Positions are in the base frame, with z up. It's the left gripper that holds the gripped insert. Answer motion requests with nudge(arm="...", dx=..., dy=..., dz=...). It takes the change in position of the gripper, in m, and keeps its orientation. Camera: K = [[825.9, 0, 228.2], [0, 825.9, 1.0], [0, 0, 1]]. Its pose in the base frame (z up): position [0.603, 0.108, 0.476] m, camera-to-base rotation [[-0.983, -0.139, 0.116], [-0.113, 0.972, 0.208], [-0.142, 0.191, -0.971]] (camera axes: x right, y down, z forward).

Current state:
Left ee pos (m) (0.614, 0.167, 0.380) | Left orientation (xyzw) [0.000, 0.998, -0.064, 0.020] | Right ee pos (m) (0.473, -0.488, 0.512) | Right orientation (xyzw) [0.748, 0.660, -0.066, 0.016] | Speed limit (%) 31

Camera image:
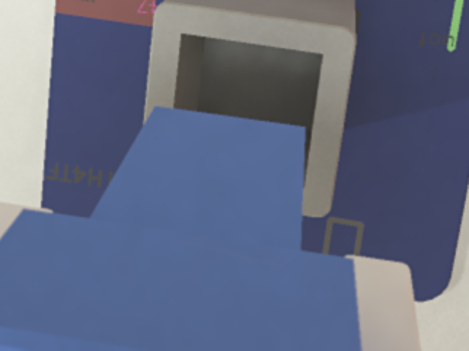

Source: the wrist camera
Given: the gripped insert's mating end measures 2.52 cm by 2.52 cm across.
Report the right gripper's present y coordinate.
-0.488 m

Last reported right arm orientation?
[0.748, 0.660, -0.066, 0.016]

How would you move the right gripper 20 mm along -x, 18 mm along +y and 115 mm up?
nudge(arm="right", dx=-0.020, dy=0.018, dz=0.115)
